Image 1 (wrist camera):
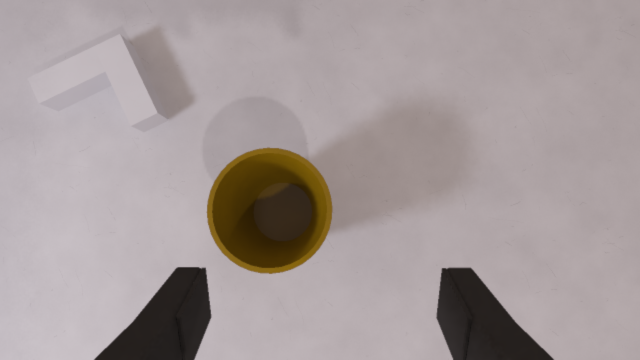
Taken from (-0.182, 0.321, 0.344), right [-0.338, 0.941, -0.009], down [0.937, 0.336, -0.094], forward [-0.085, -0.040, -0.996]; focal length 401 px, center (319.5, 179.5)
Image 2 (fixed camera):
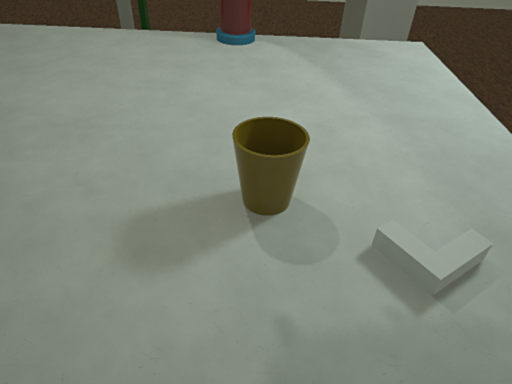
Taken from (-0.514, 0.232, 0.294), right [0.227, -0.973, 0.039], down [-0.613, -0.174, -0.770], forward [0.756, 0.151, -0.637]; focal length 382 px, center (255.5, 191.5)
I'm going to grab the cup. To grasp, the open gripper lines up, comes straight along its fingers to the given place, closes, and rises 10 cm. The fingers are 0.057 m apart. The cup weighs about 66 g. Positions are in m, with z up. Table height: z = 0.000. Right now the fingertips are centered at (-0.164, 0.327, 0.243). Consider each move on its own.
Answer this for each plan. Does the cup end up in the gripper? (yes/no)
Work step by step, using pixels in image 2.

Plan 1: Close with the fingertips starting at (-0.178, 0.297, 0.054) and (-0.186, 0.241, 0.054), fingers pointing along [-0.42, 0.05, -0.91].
Open fingertips: (259, 161) and (309, 174)
Their height above the table: 0.054 m
Way in: clear.
The fingers overlap it by 0.040 m from their tips.
Width at the pads: 0.007 m
Once gripped, the pads press on it about 10° from head-on.
Weight: about 66 g
Center of mass: (268, 171)
The pads can hold that.
Answer: yes

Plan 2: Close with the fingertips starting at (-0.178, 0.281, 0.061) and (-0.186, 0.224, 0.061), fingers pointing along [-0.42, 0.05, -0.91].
Open fingertips: (274, 159) and (326, 172)
Their height above the table: 0.061 m
Way in: clear.
The fingers overlap it by 0.032 m from their tips.
Width at the pads: 0.006 m
Once gripped, the pads press on it about 10° from head-on.
Weight: about 66 g
Center of mass: (268, 171)
The pads can hold that.
Answer: yes
